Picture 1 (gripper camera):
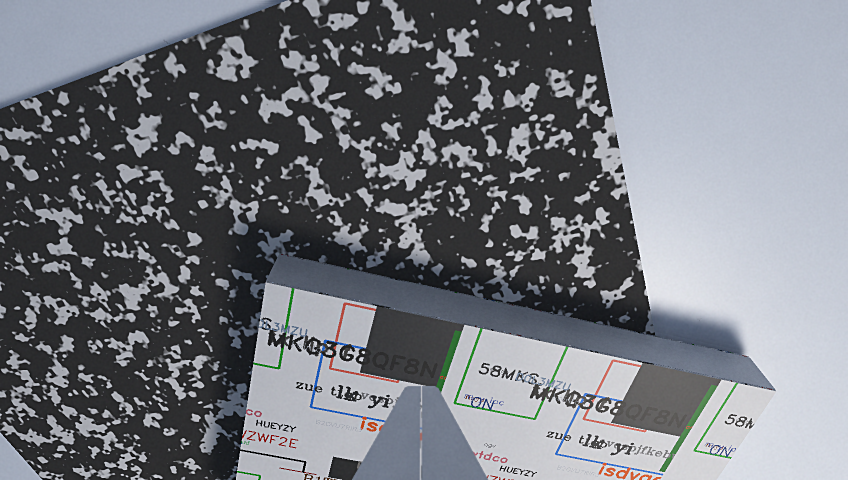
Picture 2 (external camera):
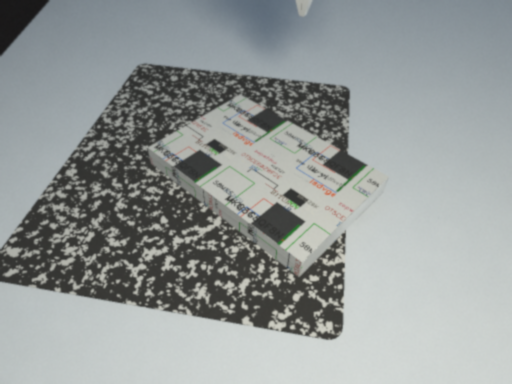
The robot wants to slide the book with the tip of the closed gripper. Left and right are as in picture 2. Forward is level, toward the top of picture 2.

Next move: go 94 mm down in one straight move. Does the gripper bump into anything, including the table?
No.
